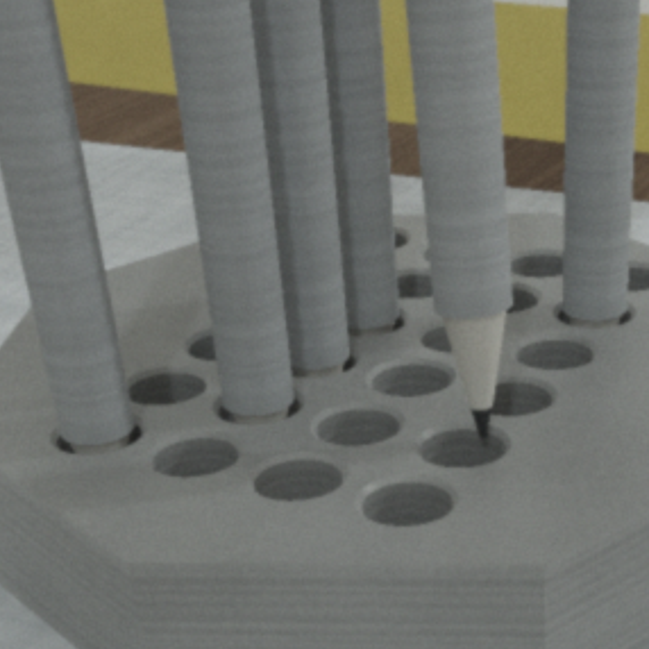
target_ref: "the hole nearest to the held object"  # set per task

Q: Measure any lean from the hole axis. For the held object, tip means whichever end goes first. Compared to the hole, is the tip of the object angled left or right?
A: Right.

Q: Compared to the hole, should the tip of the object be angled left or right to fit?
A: Left.

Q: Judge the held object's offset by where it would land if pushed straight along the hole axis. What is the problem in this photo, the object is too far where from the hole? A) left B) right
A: B

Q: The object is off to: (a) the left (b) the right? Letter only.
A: b

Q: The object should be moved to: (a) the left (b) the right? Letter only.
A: a

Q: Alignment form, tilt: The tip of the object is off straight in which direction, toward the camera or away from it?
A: The tip is off straight by 4° toward the camera.

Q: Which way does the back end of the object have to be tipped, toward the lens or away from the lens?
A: Toward the lens

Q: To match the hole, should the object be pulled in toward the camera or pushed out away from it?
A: Pulled in

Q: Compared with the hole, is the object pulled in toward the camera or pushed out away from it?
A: Pushed out

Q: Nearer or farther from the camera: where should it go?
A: nearer
